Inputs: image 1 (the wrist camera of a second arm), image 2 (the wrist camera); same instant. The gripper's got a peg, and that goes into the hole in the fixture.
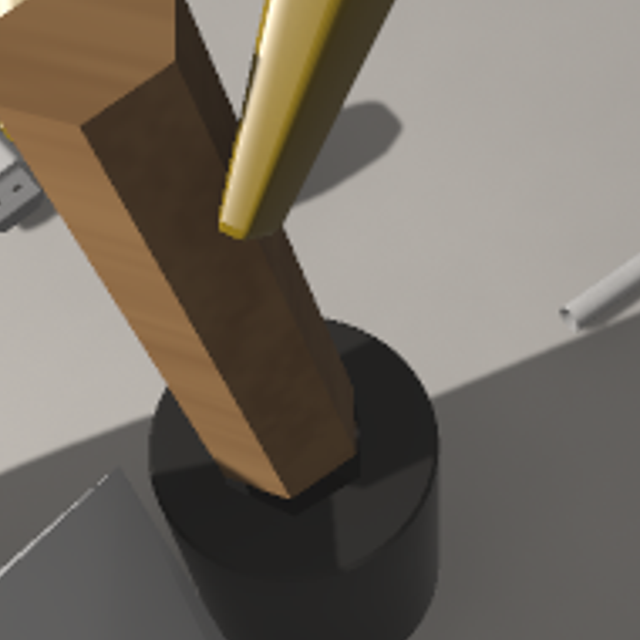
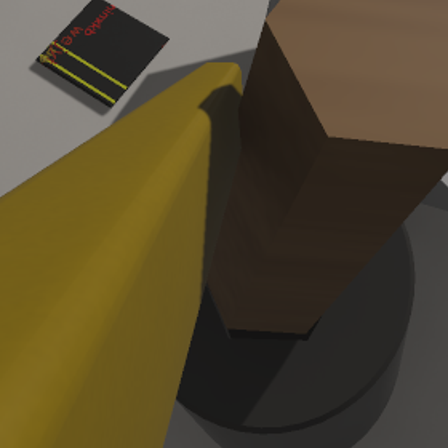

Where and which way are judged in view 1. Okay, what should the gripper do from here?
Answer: Tilt the peg's rear end 10° to the right and 9° toward the viewer, pivoting on its tip. Then slide it straight in.
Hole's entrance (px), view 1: (291, 444)
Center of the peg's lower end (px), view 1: (289, 432)
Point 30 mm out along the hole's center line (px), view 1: (272, 357)
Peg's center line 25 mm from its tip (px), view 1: (243, 344)
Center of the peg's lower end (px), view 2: (270, 260)
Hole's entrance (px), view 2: (273, 268)
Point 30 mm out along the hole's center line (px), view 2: (259, 213)
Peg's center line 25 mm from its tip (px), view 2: (295, 216)
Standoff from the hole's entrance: 5.0 mm
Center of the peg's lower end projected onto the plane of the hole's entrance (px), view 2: (272, 268)
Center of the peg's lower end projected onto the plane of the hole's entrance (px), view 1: (292, 445)
